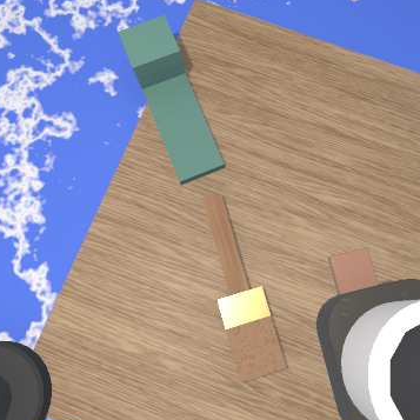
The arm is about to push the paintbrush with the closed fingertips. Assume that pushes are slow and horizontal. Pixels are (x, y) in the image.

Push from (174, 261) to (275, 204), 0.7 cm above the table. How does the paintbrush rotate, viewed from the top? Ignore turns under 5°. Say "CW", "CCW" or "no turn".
CW
